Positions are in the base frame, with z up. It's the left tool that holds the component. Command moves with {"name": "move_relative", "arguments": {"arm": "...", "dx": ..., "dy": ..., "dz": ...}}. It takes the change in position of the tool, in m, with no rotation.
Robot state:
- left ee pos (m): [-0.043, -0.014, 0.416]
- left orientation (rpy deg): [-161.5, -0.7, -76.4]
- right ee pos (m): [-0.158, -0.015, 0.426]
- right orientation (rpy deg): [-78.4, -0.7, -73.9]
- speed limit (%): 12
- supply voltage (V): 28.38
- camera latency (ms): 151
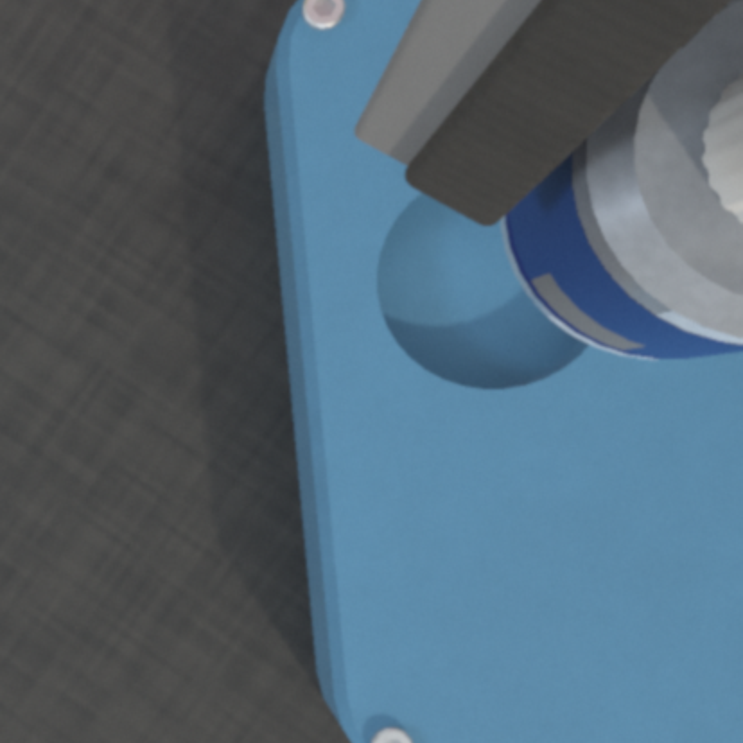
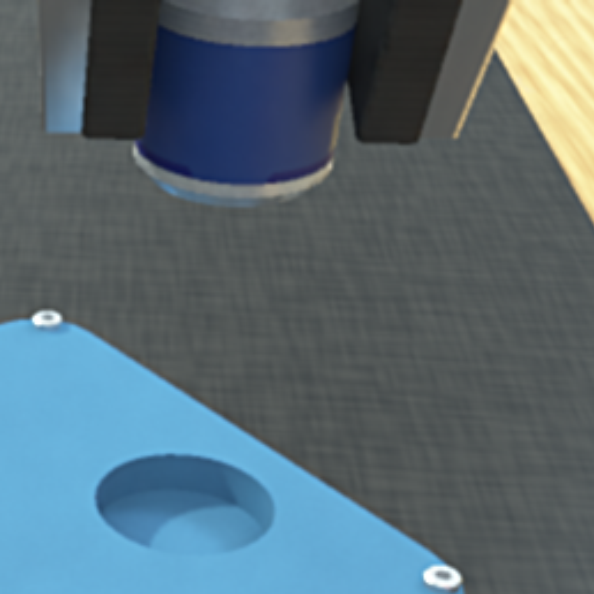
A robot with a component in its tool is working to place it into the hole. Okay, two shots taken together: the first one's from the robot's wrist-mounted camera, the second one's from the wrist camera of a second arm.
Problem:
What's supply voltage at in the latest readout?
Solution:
28.38 V
